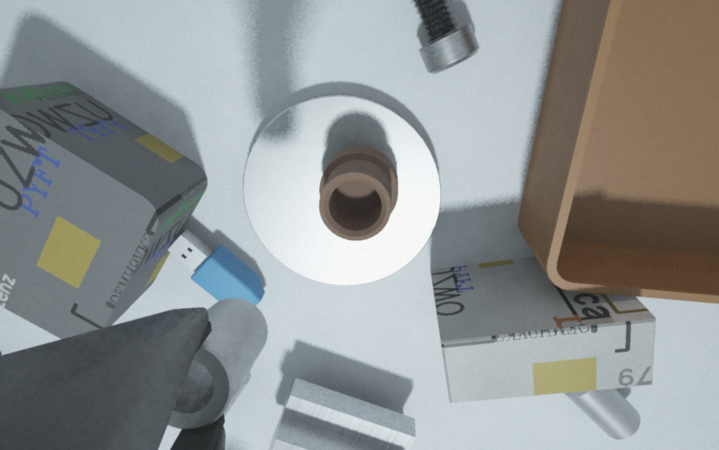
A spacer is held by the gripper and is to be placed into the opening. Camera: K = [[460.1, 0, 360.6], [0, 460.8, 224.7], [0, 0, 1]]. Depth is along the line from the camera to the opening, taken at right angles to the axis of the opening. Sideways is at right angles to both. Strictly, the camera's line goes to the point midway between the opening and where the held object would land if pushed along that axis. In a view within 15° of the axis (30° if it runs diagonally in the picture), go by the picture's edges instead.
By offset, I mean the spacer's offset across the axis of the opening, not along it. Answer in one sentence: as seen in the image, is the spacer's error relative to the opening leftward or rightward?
Its error is leftward.

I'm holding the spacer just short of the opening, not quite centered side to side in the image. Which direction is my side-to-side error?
Leftward.

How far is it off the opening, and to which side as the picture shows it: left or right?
15.1 mm to the left

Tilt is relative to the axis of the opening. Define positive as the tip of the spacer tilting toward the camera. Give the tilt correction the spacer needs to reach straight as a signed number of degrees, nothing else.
17

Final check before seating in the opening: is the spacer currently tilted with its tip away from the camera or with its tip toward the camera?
It is tilted with its tip 17° away from the camera.

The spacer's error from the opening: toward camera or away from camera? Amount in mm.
Away from camera, 22.7 mm.

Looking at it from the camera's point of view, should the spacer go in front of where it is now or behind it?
front
